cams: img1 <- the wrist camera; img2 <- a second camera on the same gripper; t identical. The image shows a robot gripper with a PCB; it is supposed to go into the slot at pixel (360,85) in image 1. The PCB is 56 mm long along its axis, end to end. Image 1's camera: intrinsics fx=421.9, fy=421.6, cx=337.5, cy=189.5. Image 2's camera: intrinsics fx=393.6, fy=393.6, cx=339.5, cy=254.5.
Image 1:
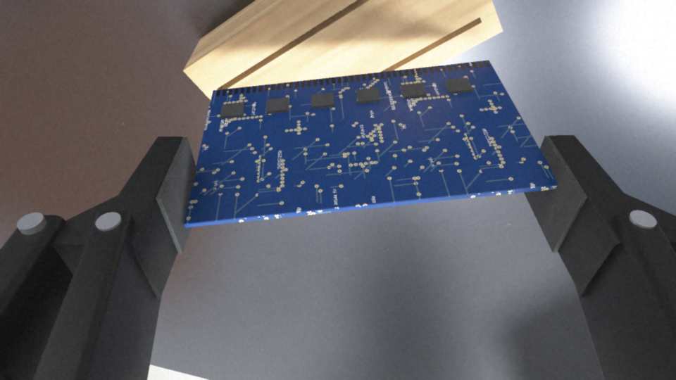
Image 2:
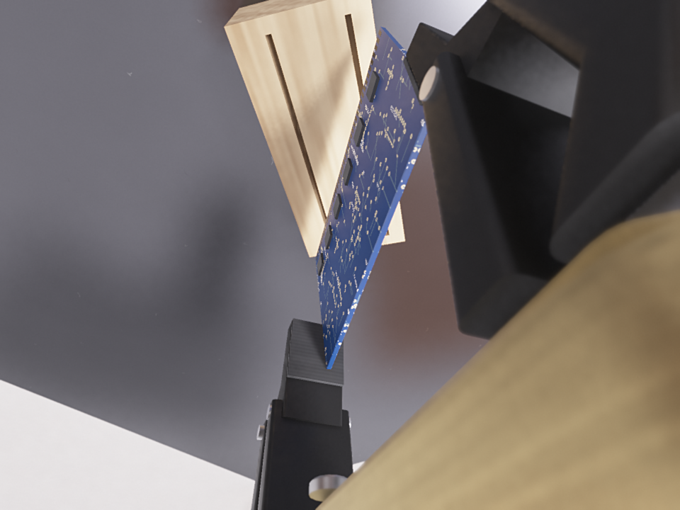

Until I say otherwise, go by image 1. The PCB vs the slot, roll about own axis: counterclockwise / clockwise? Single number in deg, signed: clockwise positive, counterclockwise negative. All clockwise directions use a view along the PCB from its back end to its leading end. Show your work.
Across its leading end, its midline runs from (220, 91) to (481, 62)
Matched to the slot, that would run from (248, 134) to (477, 5)
So it's rolled about 27° clockwise
=> +27
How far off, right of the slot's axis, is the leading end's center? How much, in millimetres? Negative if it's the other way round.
-3.2
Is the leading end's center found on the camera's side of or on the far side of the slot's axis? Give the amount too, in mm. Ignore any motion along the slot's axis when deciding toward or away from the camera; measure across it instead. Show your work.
Image 1: leading end at (350, 76), slot at (360, 85)
Image 2: leading end at (343, 165), slot at (371, 147)
Let g be the gap along the axis, d the offset away from image 1's camera, and s the offset to the right in image 1
s ≈ -3.2 mm
In image 1 it looks -3.1 mm out along the axis: 0.49 g + 0.87 d + 0.02 s = -3.1
In image 2 it looks -11.0 mm across the axis (right is positive): 0.91 d + 0.41 s = -11.0
Solving: g = 12.7 mm, d = -10.6 mm
=> Camera's side, 10.6 mm
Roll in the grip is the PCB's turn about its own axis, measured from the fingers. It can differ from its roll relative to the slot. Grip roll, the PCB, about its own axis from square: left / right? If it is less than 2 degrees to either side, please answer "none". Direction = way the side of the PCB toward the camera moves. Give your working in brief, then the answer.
Across its leading end, its midline runs from (220, 91) to (481, 62)
Square in the fingers, that would run from (217, 82) to (479, 71)
So it's rolled about 5° left
=> Left
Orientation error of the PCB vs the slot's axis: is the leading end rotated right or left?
Left
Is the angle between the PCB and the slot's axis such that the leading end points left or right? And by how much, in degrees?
Left, 3 degrees
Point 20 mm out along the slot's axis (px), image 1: (362, 115)
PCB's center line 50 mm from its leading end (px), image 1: (367, 188)
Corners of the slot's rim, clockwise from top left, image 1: (264, 135), (474, 19), (476, 25), (267, 139)
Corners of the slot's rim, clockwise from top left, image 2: (345, 21), (352, 19), (389, 232), (384, 233)
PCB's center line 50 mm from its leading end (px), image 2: (365, 254)
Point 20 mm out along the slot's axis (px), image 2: (375, 174)
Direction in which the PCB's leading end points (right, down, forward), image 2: [-0.11, -0.65, 0.75]
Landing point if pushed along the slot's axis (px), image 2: (342, 148)
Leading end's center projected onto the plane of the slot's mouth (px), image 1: (349, 59)
